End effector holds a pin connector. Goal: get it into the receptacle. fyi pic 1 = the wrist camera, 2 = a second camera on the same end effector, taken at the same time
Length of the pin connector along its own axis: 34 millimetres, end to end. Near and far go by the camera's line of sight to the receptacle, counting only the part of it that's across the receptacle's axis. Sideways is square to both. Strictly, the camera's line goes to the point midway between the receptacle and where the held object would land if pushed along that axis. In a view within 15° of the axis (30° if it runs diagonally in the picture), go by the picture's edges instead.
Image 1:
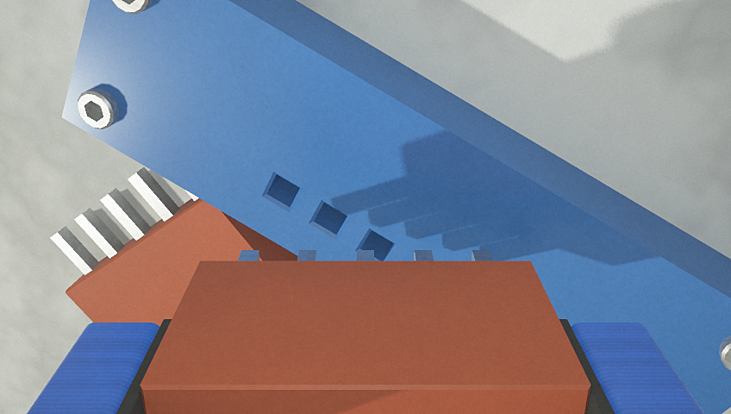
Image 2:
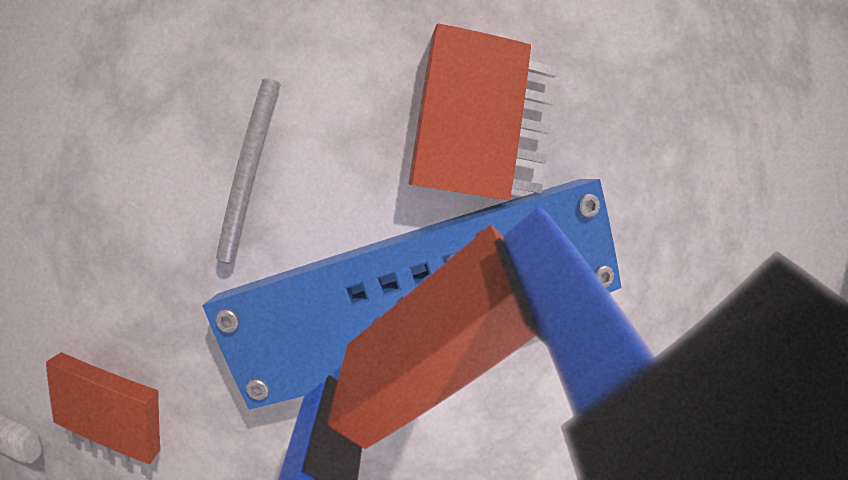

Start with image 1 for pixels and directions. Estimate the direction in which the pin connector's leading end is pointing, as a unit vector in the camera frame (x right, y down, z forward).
[0.00, -0.39, 0.92]

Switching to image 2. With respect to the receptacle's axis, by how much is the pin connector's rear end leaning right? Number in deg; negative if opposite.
-6

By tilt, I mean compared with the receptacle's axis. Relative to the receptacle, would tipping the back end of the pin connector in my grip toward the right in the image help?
Yes

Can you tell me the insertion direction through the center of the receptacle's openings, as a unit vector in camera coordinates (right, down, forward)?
[-0.11, -0.14, 0.98]

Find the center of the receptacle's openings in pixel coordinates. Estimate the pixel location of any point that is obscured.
[420, 273]

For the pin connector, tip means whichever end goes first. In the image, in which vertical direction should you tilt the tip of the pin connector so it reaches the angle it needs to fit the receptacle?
Down

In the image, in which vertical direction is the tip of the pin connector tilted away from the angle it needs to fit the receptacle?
Up

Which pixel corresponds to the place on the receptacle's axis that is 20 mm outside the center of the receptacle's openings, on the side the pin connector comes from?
[431, 296]

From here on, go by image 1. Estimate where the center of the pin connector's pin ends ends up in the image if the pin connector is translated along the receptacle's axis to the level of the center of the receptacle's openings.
[374, 240]

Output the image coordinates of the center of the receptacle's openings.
[376, 248]

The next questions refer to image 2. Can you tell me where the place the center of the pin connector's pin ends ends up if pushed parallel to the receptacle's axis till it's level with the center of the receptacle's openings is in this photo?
[425, 276]

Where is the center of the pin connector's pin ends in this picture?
[428, 281]

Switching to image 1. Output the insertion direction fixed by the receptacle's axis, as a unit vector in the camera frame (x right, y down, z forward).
[0.26, -0.48, 0.84]

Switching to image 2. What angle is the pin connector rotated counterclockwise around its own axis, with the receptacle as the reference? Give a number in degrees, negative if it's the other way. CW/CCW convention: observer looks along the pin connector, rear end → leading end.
+28

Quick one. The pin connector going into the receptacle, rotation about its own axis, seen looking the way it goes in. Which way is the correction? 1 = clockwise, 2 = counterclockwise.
1

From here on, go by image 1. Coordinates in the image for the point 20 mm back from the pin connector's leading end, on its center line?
[365, 339]

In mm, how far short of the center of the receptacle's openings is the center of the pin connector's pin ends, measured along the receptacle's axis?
5 mm

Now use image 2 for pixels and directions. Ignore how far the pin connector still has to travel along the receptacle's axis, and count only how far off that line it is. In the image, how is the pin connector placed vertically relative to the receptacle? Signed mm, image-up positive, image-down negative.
-1 mm

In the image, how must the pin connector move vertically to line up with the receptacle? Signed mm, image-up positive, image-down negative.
+1 mm

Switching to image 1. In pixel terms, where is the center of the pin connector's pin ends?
[365, 257]

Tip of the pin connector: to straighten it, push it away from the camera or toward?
Toward
